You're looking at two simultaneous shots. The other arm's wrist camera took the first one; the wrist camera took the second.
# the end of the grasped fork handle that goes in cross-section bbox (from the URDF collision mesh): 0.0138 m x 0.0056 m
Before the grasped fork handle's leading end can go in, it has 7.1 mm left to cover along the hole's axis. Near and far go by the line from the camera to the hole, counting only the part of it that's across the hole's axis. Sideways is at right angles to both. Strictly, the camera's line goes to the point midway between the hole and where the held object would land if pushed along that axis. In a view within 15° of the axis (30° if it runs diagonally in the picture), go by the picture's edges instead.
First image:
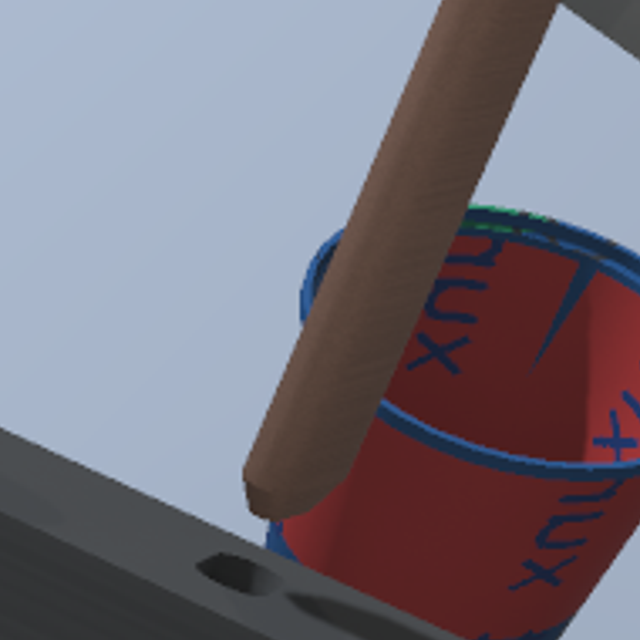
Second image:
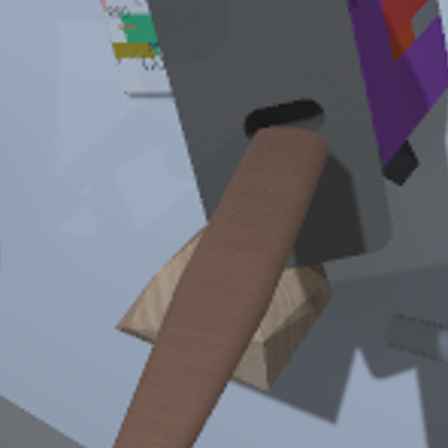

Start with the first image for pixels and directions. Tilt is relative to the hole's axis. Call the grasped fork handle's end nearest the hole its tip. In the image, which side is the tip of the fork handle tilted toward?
Right
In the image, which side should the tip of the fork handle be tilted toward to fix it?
Left
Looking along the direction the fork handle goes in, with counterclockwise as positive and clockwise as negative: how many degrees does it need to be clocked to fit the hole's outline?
17°
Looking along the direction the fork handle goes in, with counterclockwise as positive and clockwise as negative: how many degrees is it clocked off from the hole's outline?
-17°
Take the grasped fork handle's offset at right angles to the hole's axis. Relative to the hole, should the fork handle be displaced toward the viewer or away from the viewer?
Toward the viewer
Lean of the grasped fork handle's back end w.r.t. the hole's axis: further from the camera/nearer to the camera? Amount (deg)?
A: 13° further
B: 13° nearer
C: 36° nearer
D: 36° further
B
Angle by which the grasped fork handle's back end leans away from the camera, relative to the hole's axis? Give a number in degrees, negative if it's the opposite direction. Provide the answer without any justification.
-13
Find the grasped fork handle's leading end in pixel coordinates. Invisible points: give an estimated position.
[279, 508]
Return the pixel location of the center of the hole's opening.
[241, 574]
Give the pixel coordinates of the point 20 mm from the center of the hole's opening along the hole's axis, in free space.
[330, 385]
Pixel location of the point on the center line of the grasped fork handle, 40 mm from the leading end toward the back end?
[446, 127]
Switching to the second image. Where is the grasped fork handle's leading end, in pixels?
[295, 136]
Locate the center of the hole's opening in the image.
[284, 121]
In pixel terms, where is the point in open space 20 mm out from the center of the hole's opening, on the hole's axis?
[287, 165]
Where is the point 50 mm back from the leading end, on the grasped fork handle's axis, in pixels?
[228, 283]
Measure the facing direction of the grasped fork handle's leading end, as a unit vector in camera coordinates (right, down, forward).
[0.35, -0.46, 0.82]
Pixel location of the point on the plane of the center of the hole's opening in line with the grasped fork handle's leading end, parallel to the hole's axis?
[293, 121]
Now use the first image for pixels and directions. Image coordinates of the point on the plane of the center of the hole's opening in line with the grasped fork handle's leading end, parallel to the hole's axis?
[248, 573]
